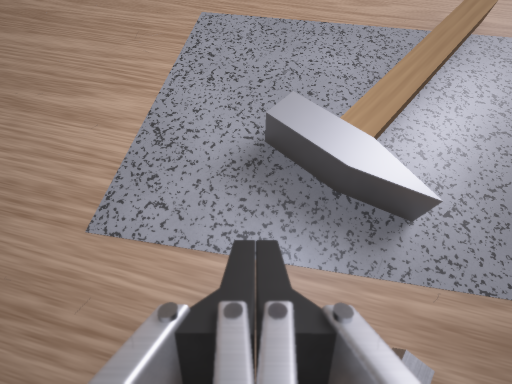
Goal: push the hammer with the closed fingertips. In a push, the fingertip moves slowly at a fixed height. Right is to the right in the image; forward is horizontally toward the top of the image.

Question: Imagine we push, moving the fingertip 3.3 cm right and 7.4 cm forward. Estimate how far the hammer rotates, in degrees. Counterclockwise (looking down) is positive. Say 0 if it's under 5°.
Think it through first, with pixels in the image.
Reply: The push goes from [255, 266] to [316, 126].
In the image, it goes mostly up.
The center of mass is at [346, 134]. Projected to the push's height, it's at [348, 130].
The push's line passes left of the center of mass.
Pushing up, left of the center of mass, turns it clockwise.
Answer: -15
